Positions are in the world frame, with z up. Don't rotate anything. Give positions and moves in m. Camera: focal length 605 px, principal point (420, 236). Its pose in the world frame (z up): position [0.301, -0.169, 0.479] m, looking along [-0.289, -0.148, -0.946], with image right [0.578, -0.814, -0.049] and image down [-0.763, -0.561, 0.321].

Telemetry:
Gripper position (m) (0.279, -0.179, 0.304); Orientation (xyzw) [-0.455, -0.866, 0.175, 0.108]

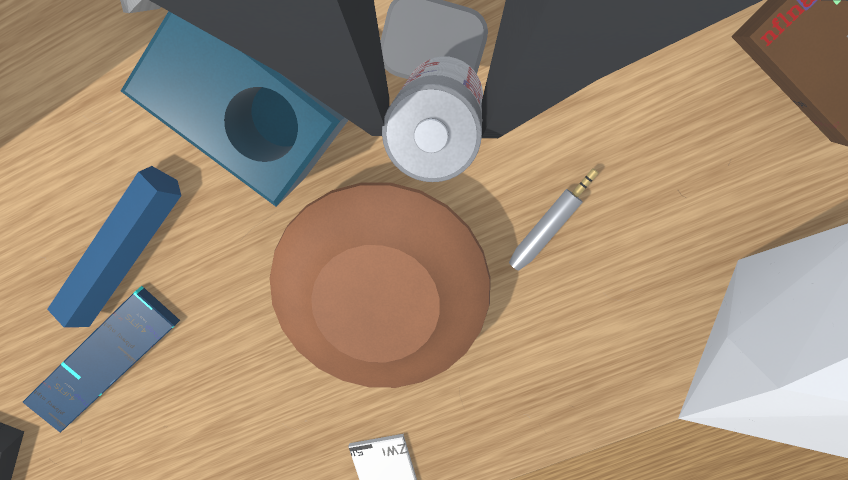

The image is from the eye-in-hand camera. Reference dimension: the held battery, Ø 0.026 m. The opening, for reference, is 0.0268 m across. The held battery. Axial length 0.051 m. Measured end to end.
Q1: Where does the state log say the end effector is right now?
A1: (0.279, -0.179, 0.304)
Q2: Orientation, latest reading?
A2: [-0.455, -0.866, 0.175, 0.108]
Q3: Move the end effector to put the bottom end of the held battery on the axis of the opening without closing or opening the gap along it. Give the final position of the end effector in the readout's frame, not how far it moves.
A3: (0.232, -0.132, 0.304)
